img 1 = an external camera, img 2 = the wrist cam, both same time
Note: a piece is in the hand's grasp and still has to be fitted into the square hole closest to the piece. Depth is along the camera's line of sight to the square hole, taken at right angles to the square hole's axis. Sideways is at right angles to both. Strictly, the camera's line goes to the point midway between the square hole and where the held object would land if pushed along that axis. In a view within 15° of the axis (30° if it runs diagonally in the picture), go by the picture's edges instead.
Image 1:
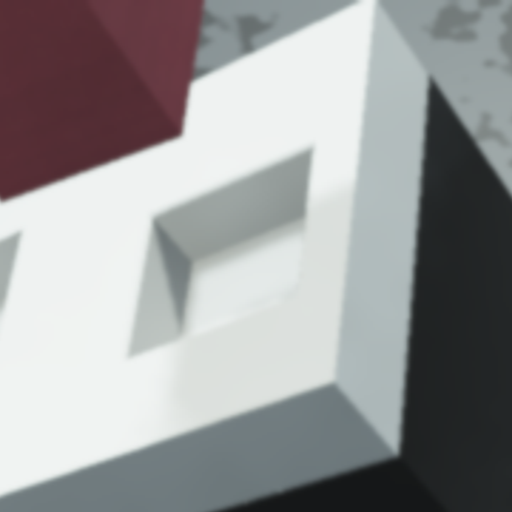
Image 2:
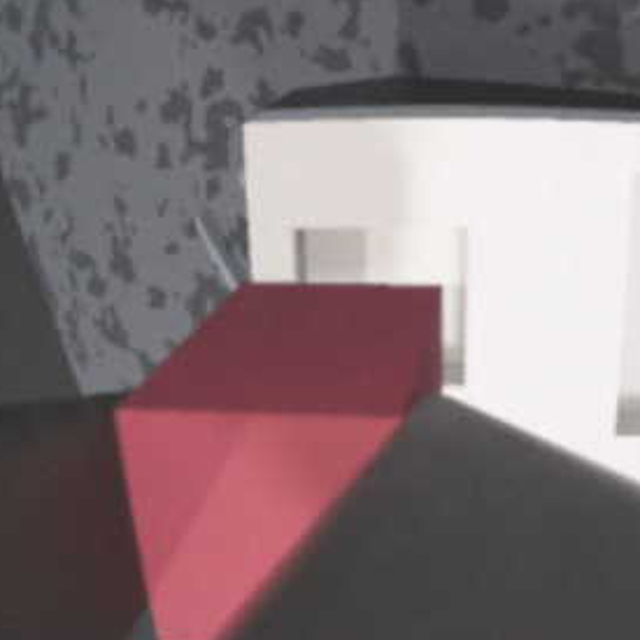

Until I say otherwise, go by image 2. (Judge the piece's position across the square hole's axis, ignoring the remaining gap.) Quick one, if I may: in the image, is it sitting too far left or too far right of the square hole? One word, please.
left

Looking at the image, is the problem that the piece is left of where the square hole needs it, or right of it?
It's left of it.

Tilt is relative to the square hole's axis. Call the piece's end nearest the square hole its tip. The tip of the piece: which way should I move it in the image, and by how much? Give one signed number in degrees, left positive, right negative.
5°

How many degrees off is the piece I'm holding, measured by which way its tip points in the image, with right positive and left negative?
5°

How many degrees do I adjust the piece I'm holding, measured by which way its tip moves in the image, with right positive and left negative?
-5°
